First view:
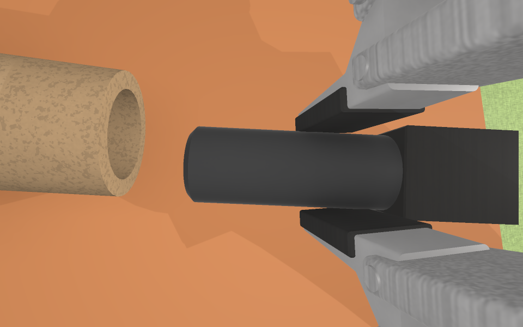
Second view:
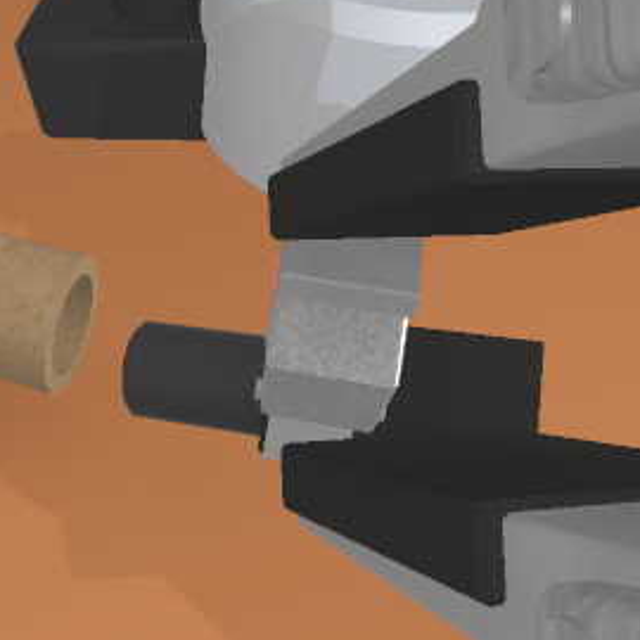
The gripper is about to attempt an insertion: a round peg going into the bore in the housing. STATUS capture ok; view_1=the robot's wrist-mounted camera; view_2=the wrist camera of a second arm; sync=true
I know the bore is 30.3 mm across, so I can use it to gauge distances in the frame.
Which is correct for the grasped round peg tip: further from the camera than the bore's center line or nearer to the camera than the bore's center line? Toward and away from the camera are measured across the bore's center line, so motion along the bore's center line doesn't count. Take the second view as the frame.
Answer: Nearer

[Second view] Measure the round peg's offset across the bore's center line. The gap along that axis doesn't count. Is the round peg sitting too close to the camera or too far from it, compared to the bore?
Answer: Too close

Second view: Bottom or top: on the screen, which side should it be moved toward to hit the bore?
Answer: top

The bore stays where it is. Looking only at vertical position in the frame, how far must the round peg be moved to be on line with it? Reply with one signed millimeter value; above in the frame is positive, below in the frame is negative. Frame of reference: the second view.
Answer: +6.9 mm

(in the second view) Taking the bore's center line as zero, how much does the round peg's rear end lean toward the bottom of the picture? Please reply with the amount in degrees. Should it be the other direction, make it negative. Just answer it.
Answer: -7

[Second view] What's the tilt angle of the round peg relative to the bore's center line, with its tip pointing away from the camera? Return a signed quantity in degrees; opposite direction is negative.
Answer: 6
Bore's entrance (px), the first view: (127, 134)
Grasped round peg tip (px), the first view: (192, 163)
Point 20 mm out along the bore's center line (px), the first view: (188, 140)
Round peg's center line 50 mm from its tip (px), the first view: (331, 170)
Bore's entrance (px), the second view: (73, 325)
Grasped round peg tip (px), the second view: (136, 367)
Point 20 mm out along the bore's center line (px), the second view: (138, 342)
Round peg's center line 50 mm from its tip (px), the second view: (314, 393)
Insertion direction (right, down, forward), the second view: [-0.94, -0.24, 0.24]
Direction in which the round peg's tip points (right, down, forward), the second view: [-0.94, -0.12, 0.33]
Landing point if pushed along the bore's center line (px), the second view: (62, 347)
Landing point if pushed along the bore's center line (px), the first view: (125, 158)
